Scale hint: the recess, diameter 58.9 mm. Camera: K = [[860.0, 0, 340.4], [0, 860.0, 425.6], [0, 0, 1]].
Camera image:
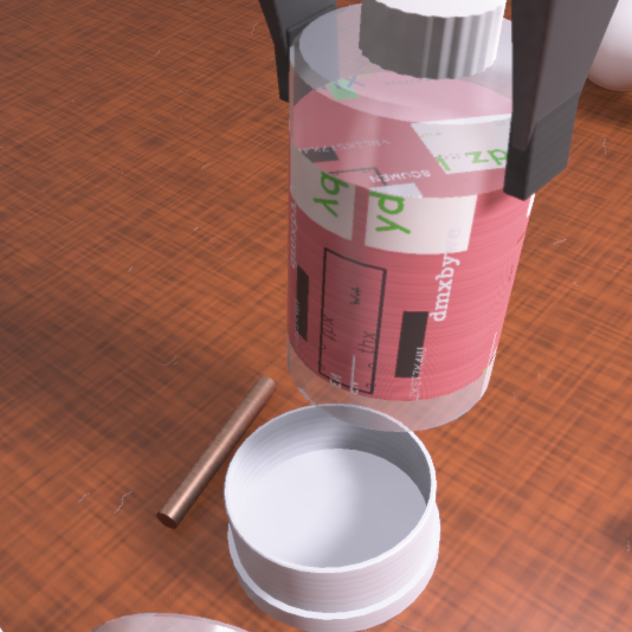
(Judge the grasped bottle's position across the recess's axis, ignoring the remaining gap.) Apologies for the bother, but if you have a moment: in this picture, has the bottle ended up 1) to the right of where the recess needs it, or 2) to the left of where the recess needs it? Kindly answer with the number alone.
1

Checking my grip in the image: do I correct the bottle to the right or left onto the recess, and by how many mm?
Left, 18 mm

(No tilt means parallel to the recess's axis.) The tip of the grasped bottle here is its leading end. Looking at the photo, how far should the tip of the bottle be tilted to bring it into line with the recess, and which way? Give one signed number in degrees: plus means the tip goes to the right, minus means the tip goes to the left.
5.8°

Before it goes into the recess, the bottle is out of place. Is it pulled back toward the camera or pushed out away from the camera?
Pushed out

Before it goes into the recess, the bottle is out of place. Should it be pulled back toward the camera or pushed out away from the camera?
Pulled back

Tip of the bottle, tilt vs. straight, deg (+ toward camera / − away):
2.4°
